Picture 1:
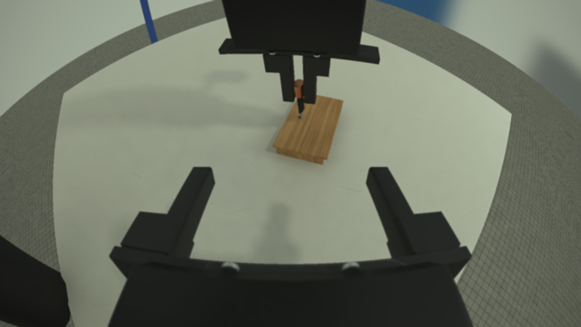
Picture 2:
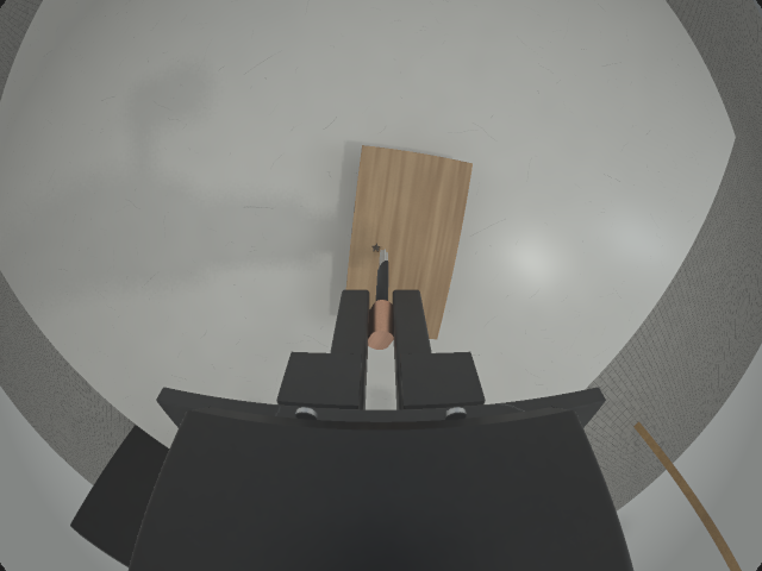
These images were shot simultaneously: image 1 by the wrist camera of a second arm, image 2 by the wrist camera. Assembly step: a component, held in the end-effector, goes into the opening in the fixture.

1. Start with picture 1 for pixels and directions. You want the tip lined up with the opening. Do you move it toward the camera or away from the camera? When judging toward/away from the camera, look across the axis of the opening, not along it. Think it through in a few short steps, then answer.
Picture 1: tip at (302, 117), opening at (299, 117)
Picture 2: tip at (383, 252), opening at (376, 248)
Let g be the gap along the axis, d the offset away from picture 1's camera, and s the offset to the right in picture 1
s ≈ 3.5 mm
In picture 1 it looks -0.4 mm out along the axis: 0.77 g + 0.63 d - 0.01 s = -0.4
In picture 2 it looks 2.2 mm out along the axis: 0.24 g - 0.97 d - 0.09 s = 2.2
Solving: g = 1.4 mm, d = -2.3 mm
=> away

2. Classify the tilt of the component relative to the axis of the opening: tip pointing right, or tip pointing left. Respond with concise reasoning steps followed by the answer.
Tip at (302, 117)
50 mm back along its center line: (299, 89)
If it were straight, that would be at (304, 78)
The difference has a component of 4.8 px left
At about 1.04 px/mm, that's 4.8 / 1.04 = 4.6 mm
Its tail end leans asin(4.6 / 50) = 5° that way, so its tip points right
=> right

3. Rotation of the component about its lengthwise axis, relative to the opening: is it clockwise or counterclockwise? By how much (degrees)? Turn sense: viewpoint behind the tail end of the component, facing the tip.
Unclear from this view: probably between 27 degrees clockwise and 8 degrees counterclockwise. I'd look again from closer, or from another side.

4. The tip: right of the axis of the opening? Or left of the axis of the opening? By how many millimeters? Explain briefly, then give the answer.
Tip at (302, 117), opening at (299, 117)
Gap along the axis ≈ 1.4 mm
Pushed straight in, it lands at (302, 118)
Its miss has a component of 3.1 px right
Scale that way ≈ 0.89 px/mm
Offset = 3.1 / 0.89 = 3.5 mm
=> right, 3.5 mm

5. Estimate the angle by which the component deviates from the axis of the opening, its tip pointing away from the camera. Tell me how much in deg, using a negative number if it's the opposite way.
18

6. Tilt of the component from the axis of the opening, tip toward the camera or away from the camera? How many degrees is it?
away, 18 degrees
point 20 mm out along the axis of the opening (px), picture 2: (376, 258)
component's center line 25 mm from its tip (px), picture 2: (382, 282)
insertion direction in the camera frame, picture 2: [-0.03, -0.36, 0.93]
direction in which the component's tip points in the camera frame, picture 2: [0.03, -0.63, 0.77]
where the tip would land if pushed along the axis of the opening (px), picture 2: (383, 251)
